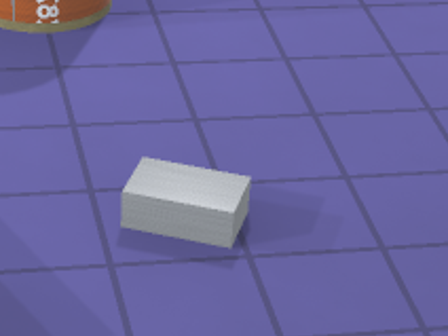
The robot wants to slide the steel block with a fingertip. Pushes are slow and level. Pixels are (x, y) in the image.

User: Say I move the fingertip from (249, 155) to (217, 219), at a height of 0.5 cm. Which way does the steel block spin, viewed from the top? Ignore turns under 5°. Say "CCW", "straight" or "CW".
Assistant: CW
